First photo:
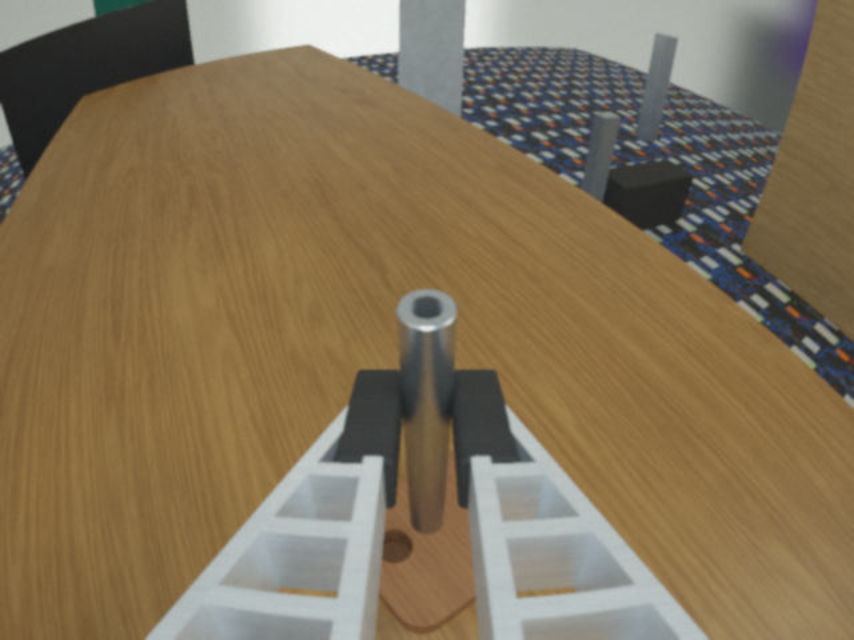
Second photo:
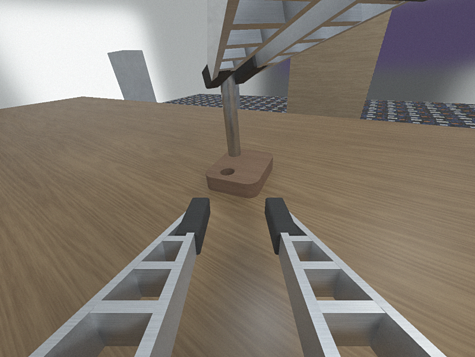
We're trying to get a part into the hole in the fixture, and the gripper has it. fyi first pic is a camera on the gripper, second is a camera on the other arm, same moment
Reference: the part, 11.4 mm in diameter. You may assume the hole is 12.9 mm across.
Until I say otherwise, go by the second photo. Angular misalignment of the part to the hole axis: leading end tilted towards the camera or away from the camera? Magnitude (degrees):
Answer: Away, 0.6°
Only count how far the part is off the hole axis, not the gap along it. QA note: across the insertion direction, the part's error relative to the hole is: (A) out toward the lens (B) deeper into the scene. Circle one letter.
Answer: B
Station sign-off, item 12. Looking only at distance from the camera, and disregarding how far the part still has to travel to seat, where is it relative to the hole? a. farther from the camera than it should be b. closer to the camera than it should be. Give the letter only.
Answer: a
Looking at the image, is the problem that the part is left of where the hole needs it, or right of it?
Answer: It's right of it.
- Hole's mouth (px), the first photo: (393, 545)
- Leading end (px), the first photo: (427, 518)
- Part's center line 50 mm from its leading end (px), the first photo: (427, 437)
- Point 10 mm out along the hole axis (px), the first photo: (392, 534)
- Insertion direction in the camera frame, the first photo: [-0.02, 0.74, 0.67]
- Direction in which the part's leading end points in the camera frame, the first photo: [0.00, 0.74, 0.67]
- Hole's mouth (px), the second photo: (227, 171)
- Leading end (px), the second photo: (234, 154)
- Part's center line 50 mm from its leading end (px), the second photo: (228, 95)
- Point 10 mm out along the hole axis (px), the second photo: (226, 161)
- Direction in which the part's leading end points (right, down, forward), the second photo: [0.08, 0.83, 0.55]
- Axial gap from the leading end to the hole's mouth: 11.8 mm
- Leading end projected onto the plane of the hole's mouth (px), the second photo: (235, 165)
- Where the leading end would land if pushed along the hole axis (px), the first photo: (426, 532)
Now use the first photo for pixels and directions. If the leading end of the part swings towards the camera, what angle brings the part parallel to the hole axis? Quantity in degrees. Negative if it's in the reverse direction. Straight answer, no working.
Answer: 0.0
